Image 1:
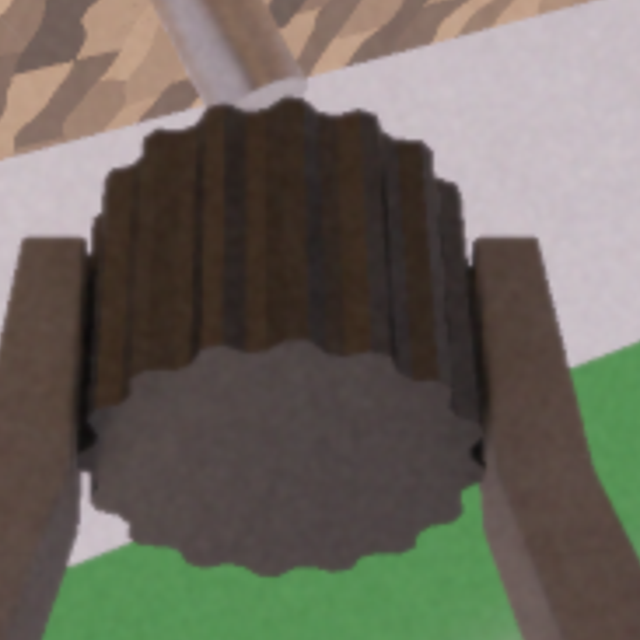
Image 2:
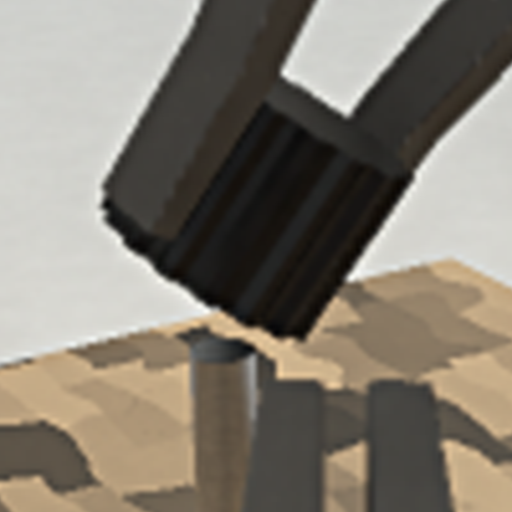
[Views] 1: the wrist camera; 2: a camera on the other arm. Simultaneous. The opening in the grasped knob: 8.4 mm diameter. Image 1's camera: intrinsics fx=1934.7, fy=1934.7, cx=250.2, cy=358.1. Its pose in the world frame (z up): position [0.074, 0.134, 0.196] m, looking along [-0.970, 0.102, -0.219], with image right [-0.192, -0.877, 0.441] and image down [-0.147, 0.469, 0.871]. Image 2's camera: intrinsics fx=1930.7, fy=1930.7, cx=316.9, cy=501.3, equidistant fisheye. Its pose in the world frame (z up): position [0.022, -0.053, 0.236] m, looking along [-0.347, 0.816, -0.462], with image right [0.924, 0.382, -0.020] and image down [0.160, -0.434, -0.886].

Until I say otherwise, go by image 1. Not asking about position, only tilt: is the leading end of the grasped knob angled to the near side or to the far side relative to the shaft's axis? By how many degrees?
30 degrees to the far side
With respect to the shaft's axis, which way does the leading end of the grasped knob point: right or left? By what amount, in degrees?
19 degrees right
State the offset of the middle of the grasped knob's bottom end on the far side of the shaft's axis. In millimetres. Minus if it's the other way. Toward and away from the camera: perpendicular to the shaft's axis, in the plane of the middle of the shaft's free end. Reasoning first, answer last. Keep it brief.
Image 1: leading end at (278, 231), shaft at (262, 106)
Image 2: leading end at (205, 269), shaft at (222, 350)
Let g be the gap along the axis, d the offset away from image 1's camera, and s the offset to the right in image 1
s ≈ -3.4 mm
In image 1 it looks 9.4 mm out along the axis: 0.95 g + 0.33 d = 9.4
In image 2 it looks -1.6 mm across the axis (right is positive): -0.88 d - 0.48 s = -1.6
Solving: g = 8.6 mm, d = 3.7 mm
Answer: +3.7
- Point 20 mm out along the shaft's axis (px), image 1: (376, 325)
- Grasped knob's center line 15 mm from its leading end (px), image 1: (280, 379)
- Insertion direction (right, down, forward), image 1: [-0.44, -0.87, 0.22]
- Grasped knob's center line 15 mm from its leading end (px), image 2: (272, 167)
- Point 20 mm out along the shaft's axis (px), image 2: (215, 192)
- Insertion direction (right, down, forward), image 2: [0.02, 0.89, 0.46]
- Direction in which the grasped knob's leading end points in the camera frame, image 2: [-0.55, 0.78, 0.30]
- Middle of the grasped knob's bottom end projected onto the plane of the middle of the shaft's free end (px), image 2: (208, 335)
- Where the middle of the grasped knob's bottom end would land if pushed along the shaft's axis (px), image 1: (231, 140)
